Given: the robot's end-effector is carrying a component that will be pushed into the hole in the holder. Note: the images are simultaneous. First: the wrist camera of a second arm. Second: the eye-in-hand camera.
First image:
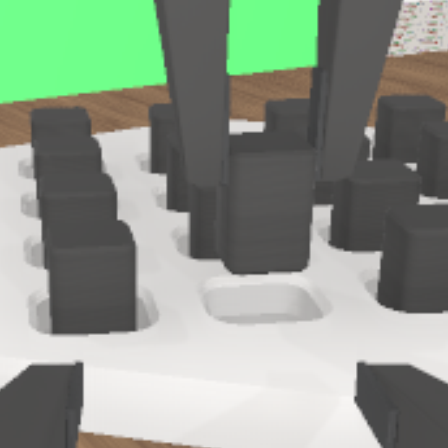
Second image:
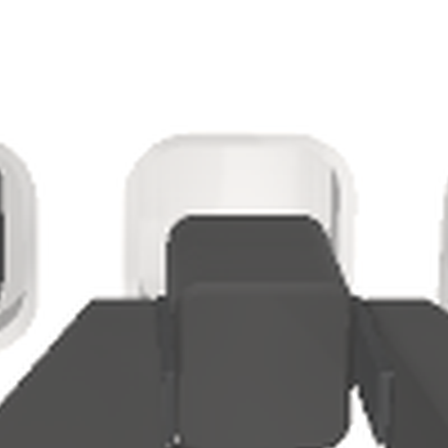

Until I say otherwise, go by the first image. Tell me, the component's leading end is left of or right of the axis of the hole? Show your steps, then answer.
Leading end at [260, 260], hole at [262, 297]
Gap along the axis ≈ 8.4 mm
Pushed straight in, it lands at [258, 292]
Its miss has a component of 4.1 px left
Scale that way ≈ 4.23 px/mm
Offset = 4.1 / 4.23 = 1.0 mm
Answer: Left
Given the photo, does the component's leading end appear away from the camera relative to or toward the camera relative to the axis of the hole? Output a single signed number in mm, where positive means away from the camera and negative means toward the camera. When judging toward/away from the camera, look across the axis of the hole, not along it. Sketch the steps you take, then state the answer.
The first image: leading end at [260, 260], hole at [262, 297]
The second image: leading end at [245, 288], hole at [239, 247]
Let g be the gap along the axis, d the offset away from the first image's camera, and s the offset to the right in the first image
s ≈ -1.0 mm
In the first image it looks 8.7 mm out along the axis: 0.92 g + 0.39 d = 8.7
In the second image it looks 5.1 mm out along the axis: 0.29 g + 0.85 d - 0.45 s = 5.1
Solving: g = 8.3 mm, d = 2.6 mm
Answer: 2.6
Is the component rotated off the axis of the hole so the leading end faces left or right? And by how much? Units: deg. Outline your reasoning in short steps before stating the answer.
Leading end at [260, 260]
20 mm back along its center line: [264, 177]
If it were straight, that would be at [264, 177]
The difference has a component of 0.0 px left
At about 4.45 px/mm, that's 0.0 / 4.45 = 0.0 mm
Its tail end leans asin(0.0 / 20) = 0° that way
Answer: 0°
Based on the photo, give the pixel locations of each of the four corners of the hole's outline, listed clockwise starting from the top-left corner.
[199, 280], [300, 274], [331, 315], [220, 322]
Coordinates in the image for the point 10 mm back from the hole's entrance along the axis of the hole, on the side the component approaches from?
[264, 257]
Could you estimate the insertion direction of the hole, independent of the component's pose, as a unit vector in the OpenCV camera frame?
[0.01, 0.89, 0.46]
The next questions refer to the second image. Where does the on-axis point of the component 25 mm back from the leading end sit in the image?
[260, 360]
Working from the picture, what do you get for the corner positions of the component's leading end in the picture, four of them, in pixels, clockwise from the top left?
[174, 219], [319, 219], [314, 355], [173, 355]
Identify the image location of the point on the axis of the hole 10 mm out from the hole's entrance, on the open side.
[244, 270]
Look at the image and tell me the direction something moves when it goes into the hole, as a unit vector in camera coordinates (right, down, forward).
[0.00, -0.33, 0.95]
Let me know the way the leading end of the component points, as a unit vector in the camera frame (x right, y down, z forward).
[0.00, -0.33, 0.95]
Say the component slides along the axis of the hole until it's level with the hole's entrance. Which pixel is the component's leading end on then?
[240, 268]
